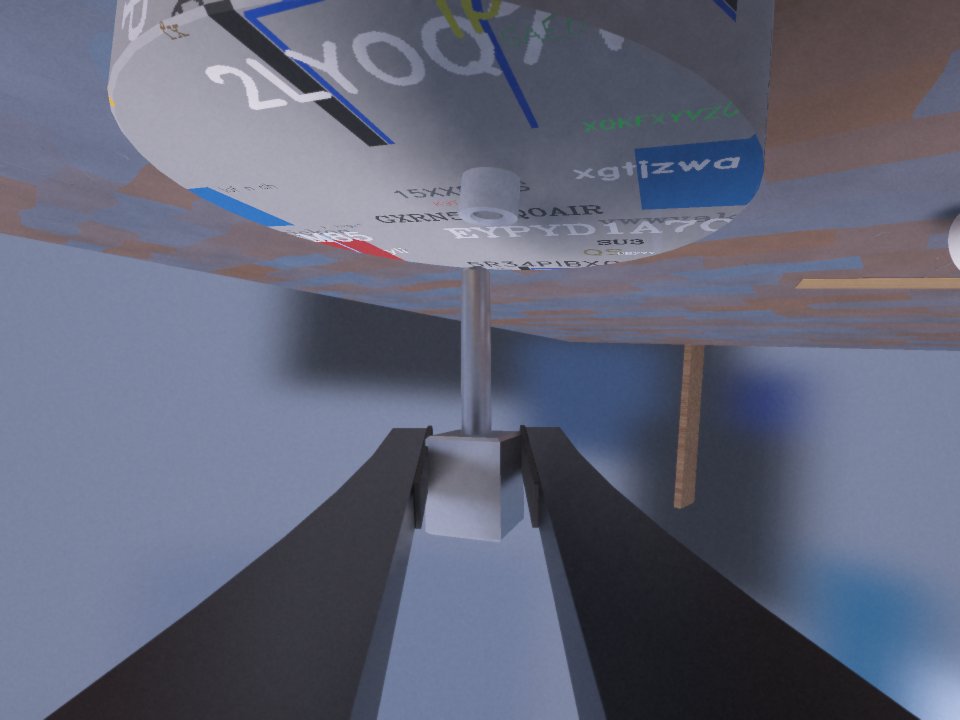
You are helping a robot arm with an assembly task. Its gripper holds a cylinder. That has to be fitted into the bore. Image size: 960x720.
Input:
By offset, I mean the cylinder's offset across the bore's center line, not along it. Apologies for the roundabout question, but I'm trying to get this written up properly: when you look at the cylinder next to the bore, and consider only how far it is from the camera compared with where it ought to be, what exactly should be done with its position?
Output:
Move it farther from the camera
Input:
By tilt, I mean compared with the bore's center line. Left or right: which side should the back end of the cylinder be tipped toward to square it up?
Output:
Left
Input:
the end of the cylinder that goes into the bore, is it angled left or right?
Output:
left
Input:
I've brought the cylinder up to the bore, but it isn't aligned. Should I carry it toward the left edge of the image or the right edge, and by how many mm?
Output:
The right edge, 1.4 mm
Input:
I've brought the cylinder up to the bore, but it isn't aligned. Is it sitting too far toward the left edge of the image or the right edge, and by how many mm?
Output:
The left edge, 1.4 mm
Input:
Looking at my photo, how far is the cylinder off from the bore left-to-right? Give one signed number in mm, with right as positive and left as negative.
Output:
-1.4 mm
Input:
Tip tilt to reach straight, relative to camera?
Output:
2° toward the camera.
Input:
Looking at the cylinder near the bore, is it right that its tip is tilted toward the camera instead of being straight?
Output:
No
